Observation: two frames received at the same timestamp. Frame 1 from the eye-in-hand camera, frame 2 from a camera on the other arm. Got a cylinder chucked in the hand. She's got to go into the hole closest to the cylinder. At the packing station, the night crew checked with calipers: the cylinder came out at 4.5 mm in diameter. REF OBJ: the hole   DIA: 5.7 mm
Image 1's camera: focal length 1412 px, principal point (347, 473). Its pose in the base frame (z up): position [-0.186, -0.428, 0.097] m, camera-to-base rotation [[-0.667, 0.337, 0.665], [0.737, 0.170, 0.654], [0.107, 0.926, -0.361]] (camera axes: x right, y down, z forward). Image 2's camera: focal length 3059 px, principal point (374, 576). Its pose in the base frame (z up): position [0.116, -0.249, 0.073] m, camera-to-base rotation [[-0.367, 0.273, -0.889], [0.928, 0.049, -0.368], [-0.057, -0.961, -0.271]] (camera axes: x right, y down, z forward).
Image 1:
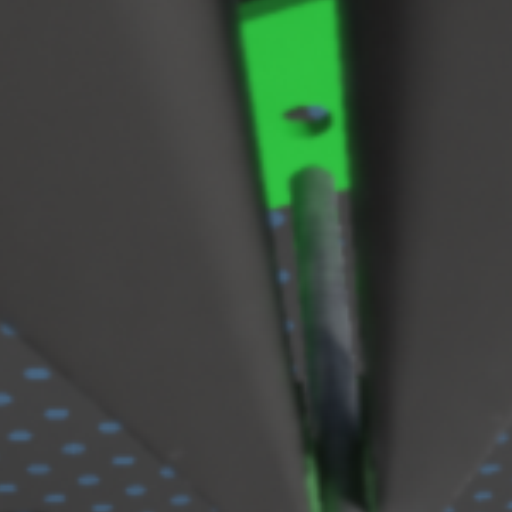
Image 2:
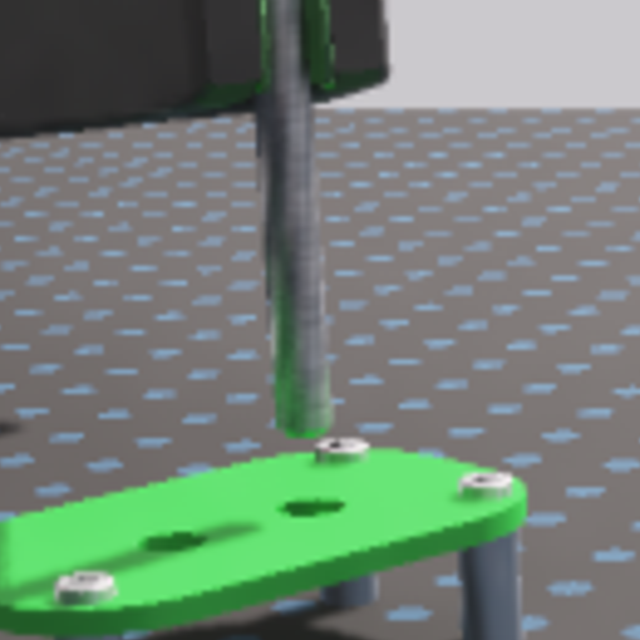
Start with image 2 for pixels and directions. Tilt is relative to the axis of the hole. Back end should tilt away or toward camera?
away
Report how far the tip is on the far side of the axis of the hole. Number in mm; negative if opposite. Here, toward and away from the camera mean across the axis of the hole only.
0.0
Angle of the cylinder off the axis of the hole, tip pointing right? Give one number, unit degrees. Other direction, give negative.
0
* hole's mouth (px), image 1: (305, 122)
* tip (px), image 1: (310, 173)
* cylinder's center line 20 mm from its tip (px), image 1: (328, 357)
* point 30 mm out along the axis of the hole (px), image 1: (336, 392)
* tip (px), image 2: (305, 433)
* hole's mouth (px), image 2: (311, 507)
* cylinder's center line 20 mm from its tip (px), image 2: (288, 184)
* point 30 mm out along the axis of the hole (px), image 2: (287, 133)
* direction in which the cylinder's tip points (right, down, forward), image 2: [0.06, 0.95, 0.30]
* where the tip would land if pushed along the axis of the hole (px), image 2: (309, 507)
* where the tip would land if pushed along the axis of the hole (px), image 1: (304, 122)
